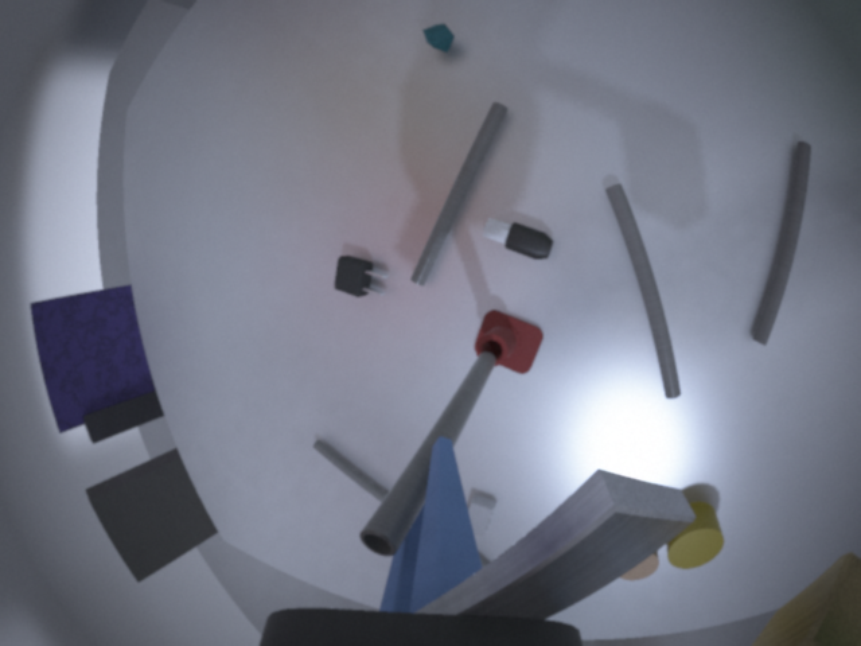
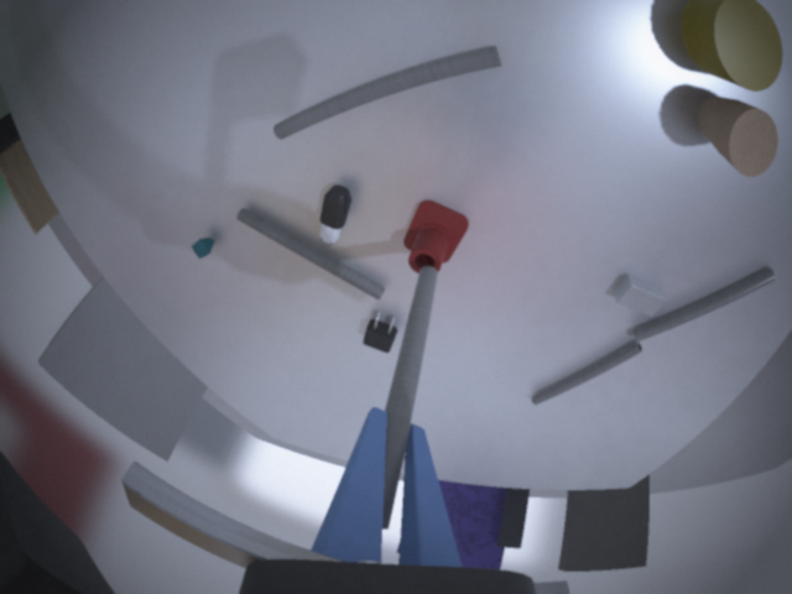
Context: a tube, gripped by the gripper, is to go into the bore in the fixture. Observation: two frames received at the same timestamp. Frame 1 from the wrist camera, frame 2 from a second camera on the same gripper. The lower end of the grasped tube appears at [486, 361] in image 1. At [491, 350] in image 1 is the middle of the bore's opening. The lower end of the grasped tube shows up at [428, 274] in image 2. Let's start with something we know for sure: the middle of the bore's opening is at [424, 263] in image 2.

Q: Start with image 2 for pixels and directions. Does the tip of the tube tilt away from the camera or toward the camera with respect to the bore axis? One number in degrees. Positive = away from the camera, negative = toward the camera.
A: 6
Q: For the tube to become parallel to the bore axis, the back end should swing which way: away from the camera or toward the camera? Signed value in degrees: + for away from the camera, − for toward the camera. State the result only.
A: 6
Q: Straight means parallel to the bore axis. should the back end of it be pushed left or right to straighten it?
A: left
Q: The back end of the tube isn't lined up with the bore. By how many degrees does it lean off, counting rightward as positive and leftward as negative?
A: +3°
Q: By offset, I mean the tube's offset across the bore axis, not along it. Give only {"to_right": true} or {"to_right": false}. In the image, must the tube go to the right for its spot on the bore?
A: {"to_right": false}
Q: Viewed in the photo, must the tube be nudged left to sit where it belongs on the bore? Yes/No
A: Yes
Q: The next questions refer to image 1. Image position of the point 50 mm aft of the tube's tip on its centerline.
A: [462, 404]
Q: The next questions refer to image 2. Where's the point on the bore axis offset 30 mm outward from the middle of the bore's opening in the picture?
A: [411, 301]
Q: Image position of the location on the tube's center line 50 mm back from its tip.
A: [413, 343]
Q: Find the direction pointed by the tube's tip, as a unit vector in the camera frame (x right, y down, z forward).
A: [0.17, -0.64, 0.75]
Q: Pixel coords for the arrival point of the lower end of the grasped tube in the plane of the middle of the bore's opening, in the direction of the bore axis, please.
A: [431, 265]
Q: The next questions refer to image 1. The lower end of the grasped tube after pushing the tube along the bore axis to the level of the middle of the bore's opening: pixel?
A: [490, 357]
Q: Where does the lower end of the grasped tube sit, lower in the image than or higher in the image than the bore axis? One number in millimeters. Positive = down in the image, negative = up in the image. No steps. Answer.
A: 4
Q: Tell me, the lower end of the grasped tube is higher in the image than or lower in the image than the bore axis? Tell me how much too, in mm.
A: Lower, 4 mm
